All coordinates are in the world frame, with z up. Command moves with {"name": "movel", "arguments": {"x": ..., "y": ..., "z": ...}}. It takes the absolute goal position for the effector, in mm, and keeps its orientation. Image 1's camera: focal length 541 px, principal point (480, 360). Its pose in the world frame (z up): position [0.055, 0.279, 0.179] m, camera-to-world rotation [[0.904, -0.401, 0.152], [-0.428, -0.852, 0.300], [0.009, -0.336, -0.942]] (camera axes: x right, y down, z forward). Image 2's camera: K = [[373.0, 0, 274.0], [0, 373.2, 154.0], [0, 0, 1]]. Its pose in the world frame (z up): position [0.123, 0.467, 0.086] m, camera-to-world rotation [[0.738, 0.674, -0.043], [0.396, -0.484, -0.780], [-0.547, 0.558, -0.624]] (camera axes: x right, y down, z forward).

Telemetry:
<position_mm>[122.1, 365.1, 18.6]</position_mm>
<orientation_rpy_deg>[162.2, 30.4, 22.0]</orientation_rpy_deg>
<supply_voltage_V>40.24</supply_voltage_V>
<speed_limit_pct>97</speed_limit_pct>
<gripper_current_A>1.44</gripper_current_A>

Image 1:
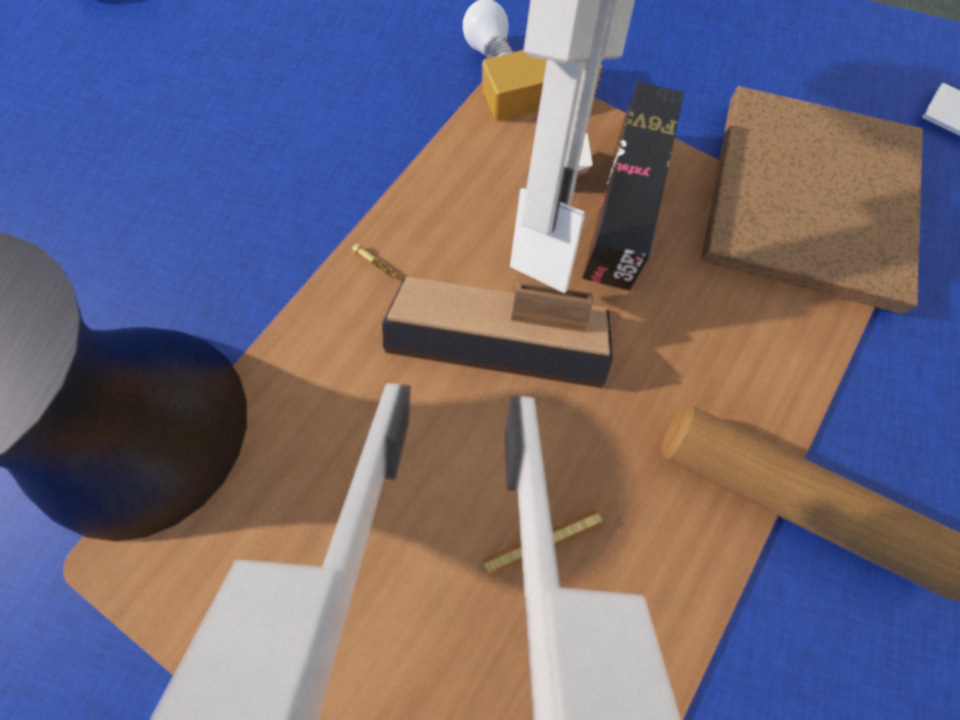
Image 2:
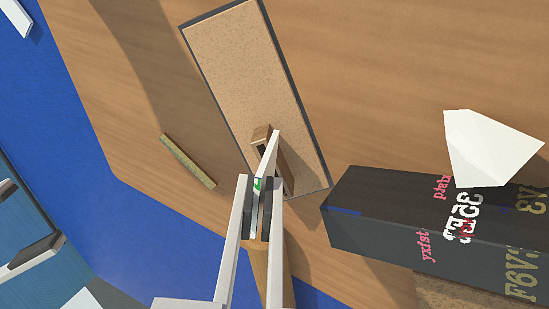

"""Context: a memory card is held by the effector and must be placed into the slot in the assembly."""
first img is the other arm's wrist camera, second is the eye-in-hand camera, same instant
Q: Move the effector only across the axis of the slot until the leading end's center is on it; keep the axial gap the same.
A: {"name": "movel", "arguments": {"x": 125.8, "y": 358.7, "z": 20.5}}
